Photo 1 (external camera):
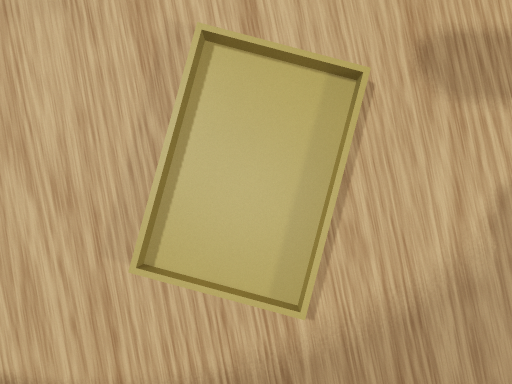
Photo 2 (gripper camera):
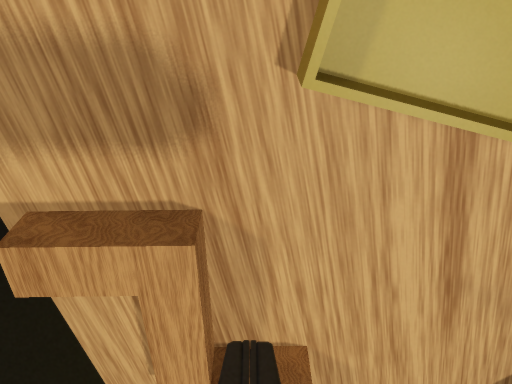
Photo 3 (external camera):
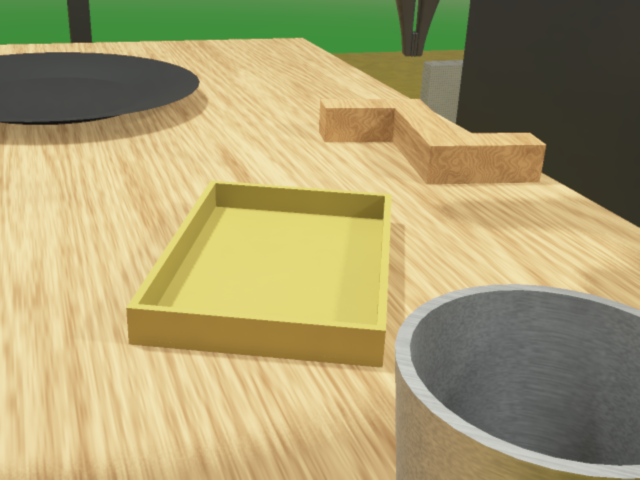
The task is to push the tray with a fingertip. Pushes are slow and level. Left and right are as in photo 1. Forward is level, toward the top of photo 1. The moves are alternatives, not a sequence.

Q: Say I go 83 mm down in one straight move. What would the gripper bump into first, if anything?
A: Nothing

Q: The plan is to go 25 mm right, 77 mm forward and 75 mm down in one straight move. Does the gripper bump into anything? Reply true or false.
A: true

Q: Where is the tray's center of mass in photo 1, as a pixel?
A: (250, 171)

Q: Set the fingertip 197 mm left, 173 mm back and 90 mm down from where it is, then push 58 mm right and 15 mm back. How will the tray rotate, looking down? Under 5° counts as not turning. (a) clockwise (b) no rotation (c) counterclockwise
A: c

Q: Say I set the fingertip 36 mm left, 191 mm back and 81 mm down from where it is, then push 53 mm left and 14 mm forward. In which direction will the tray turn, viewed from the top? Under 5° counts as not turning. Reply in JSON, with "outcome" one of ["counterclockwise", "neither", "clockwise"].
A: {"outcome": "clockwise"}

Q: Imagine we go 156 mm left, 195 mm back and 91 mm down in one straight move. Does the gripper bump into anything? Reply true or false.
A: true
